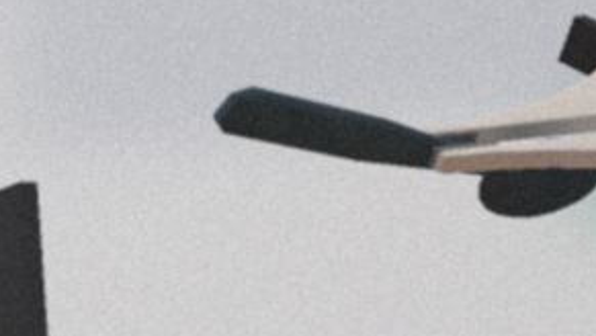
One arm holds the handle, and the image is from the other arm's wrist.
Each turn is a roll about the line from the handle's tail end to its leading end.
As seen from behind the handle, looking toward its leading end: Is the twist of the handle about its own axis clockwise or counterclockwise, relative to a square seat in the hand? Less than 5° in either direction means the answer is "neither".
counterclockwise
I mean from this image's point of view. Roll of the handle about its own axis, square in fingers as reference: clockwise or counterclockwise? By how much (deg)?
clockwise, 17.3°
